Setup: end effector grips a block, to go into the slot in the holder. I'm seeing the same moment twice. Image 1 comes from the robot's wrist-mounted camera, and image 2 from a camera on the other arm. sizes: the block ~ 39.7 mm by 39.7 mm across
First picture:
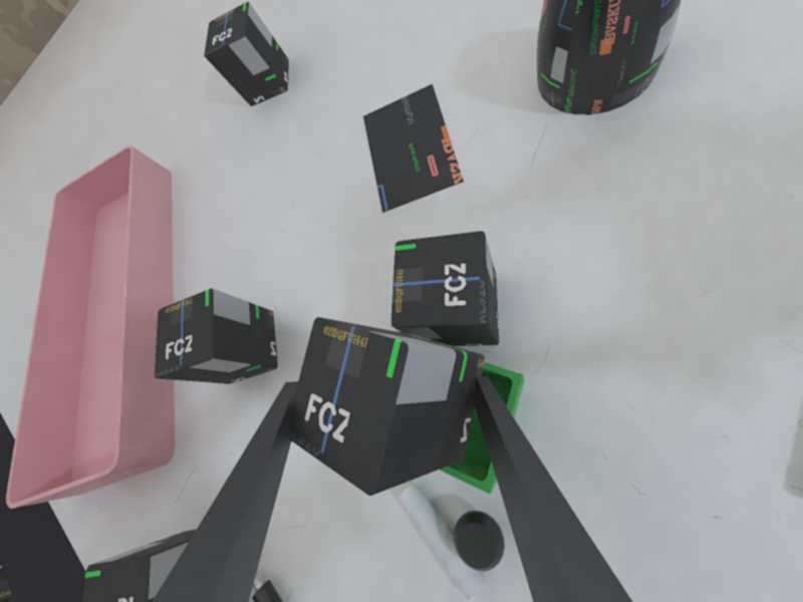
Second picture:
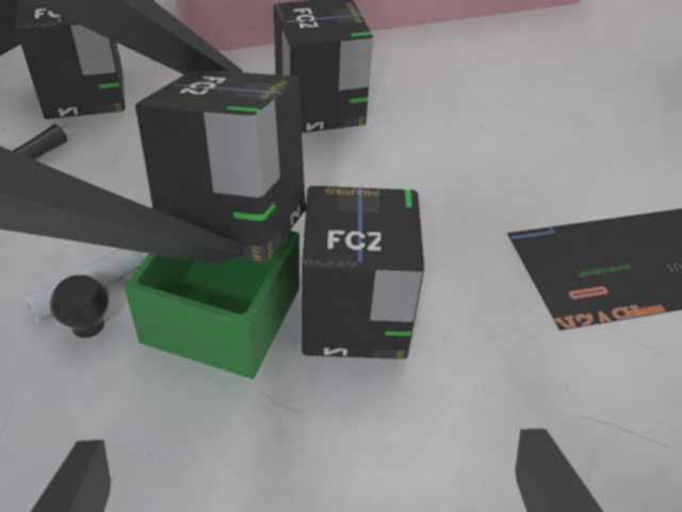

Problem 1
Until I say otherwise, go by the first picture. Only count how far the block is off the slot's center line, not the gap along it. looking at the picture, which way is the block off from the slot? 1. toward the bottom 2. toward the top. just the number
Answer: 2
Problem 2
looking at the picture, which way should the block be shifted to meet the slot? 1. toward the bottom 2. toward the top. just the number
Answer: 1
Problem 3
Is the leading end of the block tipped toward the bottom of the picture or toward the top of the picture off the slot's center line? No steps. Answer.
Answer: up
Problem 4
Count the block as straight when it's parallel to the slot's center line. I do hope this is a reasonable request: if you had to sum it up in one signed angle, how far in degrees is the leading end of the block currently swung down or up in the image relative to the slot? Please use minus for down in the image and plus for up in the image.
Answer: +3.1°
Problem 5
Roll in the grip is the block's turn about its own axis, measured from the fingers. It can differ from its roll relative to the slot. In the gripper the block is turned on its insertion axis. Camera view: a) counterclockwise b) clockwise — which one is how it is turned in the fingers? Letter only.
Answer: b
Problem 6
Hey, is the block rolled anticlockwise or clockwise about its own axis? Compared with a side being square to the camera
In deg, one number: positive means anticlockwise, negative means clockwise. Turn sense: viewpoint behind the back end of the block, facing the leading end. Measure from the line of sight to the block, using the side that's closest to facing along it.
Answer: -19.5
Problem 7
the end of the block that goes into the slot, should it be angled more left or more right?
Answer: left
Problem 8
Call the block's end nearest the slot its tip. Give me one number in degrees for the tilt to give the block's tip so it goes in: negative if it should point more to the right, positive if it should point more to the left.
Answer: +16.6°
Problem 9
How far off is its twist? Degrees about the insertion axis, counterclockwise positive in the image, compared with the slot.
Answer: +1.7
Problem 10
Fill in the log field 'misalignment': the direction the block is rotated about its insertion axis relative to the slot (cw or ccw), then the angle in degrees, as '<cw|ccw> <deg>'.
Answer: ccw 1.7
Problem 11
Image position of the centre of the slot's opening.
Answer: [450, 410]
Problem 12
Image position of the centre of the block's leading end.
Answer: [429, 391]
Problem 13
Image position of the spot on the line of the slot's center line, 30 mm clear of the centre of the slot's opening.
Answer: [431, 410]
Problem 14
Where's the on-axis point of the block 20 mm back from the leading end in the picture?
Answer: [399, 392]
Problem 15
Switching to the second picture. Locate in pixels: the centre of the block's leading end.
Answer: [235, 227]
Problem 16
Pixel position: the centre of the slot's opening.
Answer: [215, 258]
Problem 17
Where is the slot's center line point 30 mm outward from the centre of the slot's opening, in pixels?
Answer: [207, 194]
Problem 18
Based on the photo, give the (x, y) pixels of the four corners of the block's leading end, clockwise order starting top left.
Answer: [158, 247], [209, 198], [305, 209], [265, 262]
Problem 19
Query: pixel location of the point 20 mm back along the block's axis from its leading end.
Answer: [229, 175]
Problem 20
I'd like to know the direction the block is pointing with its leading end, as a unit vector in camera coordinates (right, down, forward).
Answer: [0.02, 0.86, 0.50]
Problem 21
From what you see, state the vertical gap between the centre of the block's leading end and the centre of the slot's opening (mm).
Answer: 8.9
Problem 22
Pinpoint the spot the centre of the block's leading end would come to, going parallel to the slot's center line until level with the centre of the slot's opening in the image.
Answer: [237, 245]
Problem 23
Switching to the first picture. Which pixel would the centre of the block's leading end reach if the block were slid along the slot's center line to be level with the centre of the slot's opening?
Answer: [435, 392]
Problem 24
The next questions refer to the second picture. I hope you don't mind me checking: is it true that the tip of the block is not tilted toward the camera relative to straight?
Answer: No
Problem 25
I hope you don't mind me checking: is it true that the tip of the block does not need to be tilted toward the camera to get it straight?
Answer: Yes
